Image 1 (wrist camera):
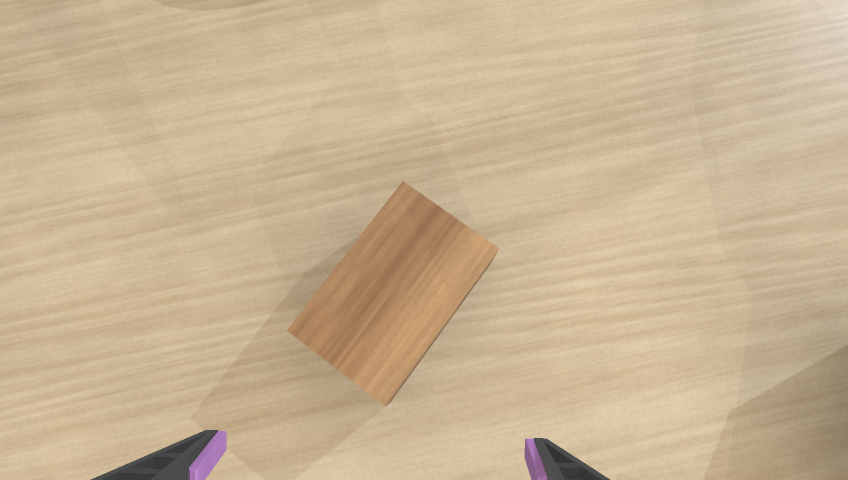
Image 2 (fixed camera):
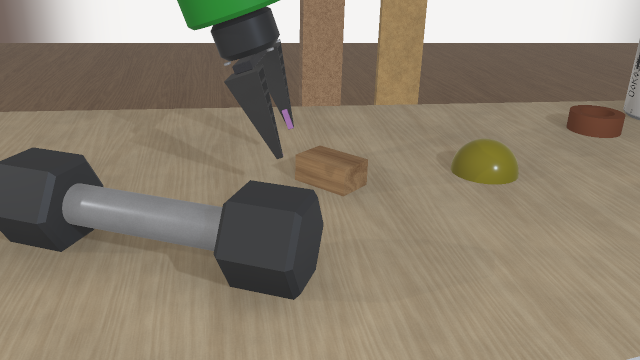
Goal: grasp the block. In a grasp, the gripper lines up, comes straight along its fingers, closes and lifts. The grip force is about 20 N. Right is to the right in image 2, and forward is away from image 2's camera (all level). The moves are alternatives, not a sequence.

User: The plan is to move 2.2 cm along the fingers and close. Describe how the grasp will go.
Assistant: A finger catches its edge, and pushes it aside.

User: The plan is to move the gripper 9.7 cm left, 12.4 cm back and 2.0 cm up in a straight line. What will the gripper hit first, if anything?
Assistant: Nothing

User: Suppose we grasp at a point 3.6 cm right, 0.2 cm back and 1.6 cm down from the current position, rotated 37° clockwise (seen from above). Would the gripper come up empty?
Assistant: No.

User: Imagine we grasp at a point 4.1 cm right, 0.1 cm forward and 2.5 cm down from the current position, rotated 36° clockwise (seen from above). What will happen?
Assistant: It's held firmly, and lifts cleanly.

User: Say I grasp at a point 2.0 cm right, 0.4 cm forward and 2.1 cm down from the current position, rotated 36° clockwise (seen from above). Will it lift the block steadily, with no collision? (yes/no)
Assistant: yes

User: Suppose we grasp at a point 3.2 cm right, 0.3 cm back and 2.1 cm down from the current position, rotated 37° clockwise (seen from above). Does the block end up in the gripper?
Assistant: Yes.

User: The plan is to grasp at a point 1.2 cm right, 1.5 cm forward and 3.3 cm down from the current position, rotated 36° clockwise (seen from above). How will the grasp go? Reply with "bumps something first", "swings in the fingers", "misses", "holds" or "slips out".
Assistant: bumps something first

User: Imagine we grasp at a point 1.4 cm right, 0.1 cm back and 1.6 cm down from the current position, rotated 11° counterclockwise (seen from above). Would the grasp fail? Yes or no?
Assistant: Yes

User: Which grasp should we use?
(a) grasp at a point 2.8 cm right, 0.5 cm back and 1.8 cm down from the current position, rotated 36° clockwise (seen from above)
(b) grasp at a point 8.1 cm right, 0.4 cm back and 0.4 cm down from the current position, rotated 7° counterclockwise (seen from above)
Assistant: (a)

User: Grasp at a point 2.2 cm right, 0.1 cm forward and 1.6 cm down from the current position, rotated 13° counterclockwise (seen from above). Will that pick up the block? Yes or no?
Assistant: No

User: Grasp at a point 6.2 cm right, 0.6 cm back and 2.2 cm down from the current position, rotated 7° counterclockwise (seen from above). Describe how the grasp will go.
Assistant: It slips out as the fingers close.

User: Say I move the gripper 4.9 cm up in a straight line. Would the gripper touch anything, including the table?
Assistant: No

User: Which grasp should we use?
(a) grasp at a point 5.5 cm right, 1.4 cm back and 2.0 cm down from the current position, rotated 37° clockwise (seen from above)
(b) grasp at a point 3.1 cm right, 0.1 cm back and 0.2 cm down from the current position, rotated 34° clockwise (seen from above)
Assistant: (a)
